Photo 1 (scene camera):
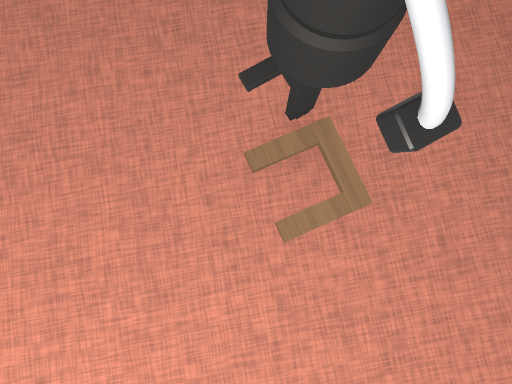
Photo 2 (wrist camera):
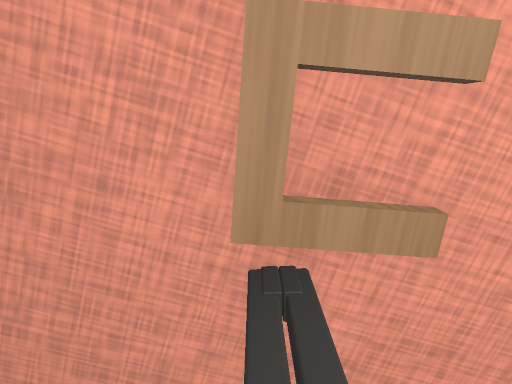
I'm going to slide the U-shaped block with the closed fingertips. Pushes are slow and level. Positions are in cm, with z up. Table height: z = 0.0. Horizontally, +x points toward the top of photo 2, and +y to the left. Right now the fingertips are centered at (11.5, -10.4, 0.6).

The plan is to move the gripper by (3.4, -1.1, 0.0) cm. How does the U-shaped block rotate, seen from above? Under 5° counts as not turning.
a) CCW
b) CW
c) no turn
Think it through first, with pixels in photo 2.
The push goes from (278, 278) to (303, 211).
In photo 2, it goes mostly up.
The center of mass is at (329, 139).
The push's line passes through the center of mass.
Pushing up, through the center of mass, slides it with almost no turn.
Answer: c

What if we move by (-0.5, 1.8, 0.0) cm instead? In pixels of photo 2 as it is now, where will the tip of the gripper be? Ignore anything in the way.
(240, 288)

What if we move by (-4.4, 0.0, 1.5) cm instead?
(278, 377)
